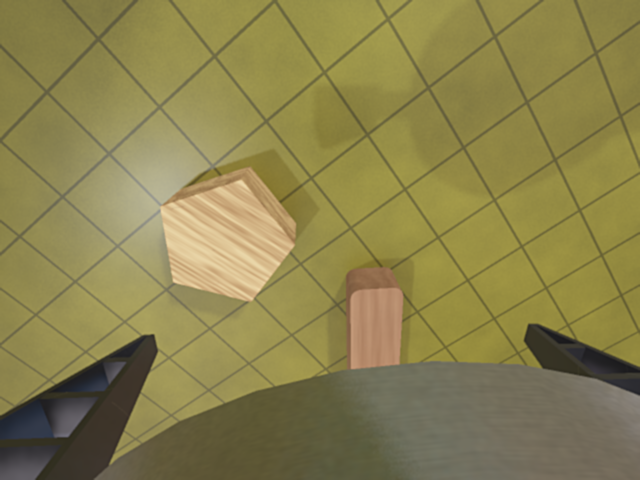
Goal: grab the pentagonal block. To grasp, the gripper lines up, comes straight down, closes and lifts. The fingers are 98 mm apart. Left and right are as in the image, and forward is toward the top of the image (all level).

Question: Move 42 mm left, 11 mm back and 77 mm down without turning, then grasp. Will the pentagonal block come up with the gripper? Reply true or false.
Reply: false

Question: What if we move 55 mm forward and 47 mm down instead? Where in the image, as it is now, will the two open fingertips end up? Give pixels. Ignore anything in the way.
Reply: (179, 105) and (483, 104)

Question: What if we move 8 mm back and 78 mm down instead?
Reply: (221, 246) and (429, 242)
